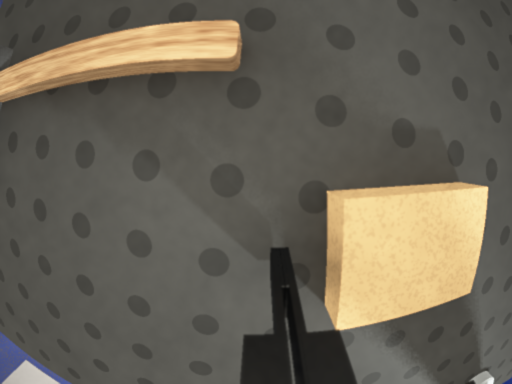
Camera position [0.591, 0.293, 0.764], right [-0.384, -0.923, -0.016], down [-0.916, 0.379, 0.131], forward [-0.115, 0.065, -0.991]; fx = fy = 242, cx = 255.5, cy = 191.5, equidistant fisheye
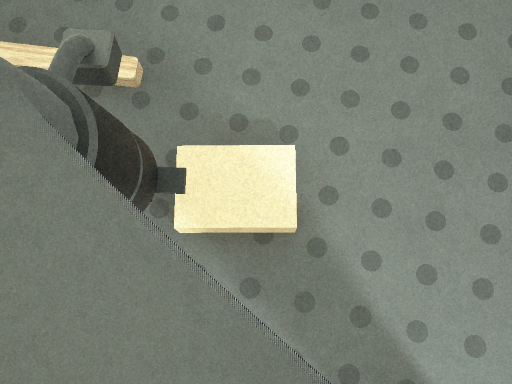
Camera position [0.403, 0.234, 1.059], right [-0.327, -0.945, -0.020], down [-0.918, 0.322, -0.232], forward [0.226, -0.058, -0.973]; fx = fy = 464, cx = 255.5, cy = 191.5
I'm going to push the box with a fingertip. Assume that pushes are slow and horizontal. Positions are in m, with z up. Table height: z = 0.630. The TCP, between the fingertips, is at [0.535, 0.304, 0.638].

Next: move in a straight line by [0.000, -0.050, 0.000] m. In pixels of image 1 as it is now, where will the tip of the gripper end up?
[359, 227]

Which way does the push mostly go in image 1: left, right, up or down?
right

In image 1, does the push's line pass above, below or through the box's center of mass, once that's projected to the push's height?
Above it

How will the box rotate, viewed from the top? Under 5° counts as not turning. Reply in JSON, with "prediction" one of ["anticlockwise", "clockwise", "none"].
{"prediction": "clockwise"}
